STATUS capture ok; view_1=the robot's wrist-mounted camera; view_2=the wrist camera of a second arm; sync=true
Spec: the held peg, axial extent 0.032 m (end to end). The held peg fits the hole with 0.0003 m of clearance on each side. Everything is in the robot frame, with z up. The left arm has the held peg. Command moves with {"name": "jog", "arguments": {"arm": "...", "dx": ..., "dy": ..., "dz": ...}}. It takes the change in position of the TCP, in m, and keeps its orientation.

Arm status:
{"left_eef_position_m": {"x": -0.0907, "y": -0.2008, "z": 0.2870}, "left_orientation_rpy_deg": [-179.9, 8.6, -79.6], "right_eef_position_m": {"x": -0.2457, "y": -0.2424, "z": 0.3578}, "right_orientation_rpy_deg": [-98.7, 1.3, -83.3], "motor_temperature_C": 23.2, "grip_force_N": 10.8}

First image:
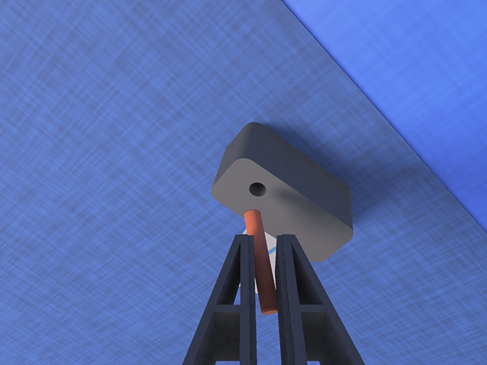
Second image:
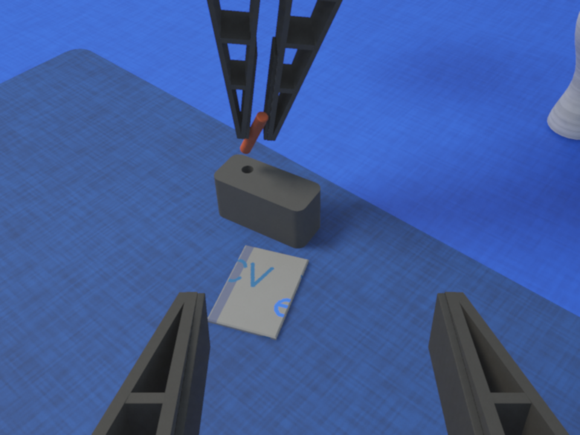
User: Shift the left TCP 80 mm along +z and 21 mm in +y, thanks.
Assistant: {"name": "jog", "arguments": {"arm": "left", "dx": 0.0000, "dy": 0.0210, "dz": 0.0800}}

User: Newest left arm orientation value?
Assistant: [-179.9, 8.6, -79.6]

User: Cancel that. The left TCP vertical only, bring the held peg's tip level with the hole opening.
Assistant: {"name": "jog", "arguments": {"arm": "left", "dx": 0.0000, "dy": 0.0000, "dz": -0.0122}}
